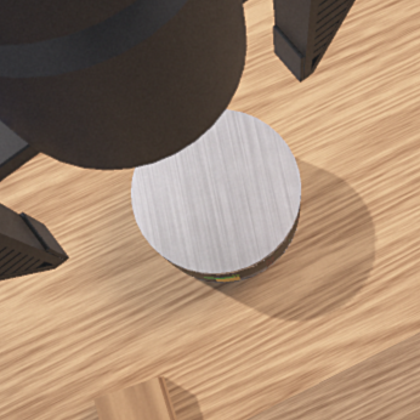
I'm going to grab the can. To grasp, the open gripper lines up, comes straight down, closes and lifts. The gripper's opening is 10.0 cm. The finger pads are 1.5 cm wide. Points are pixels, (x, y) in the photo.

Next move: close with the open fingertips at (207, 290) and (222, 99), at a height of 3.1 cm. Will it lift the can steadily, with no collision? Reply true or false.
true
